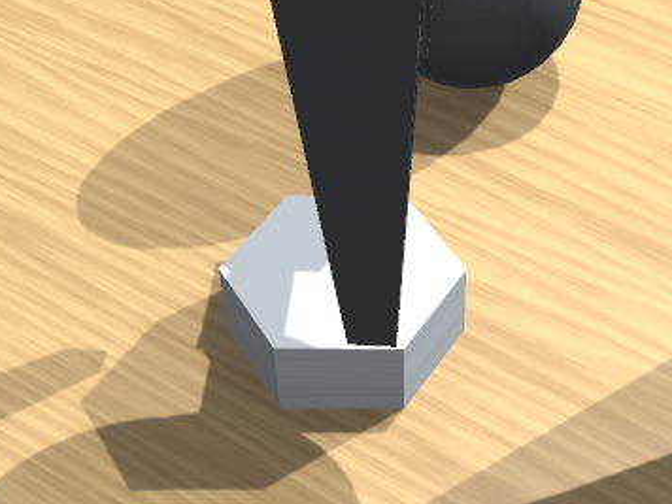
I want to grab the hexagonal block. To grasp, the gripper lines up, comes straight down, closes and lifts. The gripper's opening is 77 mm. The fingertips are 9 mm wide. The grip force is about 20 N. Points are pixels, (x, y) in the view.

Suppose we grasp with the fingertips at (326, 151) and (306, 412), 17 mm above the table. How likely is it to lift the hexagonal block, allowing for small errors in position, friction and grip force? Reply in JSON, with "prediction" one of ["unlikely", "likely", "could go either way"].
{"prediction": "could go either way"}
